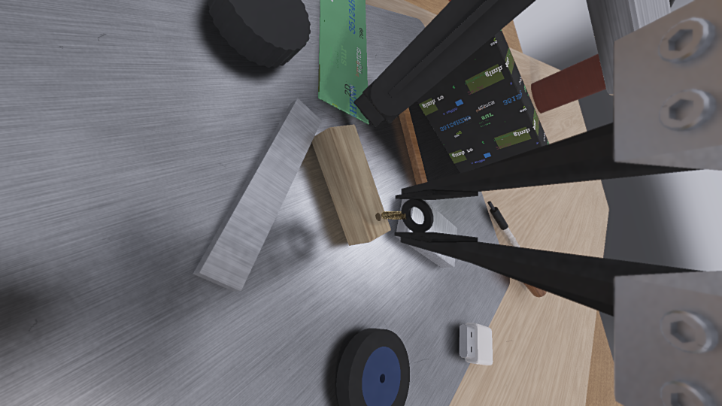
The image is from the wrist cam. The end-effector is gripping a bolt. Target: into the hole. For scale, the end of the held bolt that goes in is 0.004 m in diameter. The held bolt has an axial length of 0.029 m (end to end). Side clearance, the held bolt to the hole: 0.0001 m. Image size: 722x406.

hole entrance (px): (378, 216)
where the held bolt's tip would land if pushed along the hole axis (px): (376, 216)
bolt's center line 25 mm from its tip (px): (425, 215)
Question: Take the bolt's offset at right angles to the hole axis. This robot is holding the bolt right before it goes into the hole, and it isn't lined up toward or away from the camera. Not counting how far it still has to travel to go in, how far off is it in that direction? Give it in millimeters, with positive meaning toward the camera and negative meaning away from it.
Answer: +1.5 mm
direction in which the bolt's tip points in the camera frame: [-0.69, 0.01, 0.72]
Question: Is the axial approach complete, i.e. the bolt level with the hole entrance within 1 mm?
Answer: no
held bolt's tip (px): (383, 215)
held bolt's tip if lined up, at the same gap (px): (385, 215)
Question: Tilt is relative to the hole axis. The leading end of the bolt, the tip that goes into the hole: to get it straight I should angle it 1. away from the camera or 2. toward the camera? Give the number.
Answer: 2
